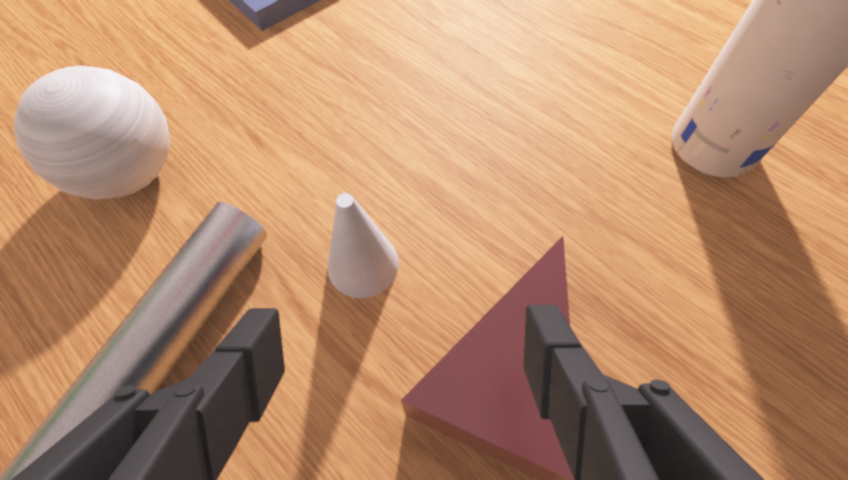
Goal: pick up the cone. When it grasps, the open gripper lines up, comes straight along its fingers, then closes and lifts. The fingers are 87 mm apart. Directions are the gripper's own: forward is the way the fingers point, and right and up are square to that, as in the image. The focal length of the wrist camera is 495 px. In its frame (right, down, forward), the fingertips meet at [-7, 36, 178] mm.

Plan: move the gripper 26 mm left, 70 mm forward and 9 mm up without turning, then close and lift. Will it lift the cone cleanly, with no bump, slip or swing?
No.

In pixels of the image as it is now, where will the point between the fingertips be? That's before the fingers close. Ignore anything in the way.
[355, 256]

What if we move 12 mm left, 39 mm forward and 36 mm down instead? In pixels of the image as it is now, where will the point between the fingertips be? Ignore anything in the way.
[382, 371]

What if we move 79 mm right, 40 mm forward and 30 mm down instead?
[584, 356]

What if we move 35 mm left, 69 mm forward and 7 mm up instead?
[337, 261]

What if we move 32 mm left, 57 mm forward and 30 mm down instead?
[344, 341]

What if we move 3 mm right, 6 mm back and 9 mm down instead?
[412, 371]

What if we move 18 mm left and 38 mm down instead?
[359, 429]

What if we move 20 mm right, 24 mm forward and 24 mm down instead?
[454, 364]
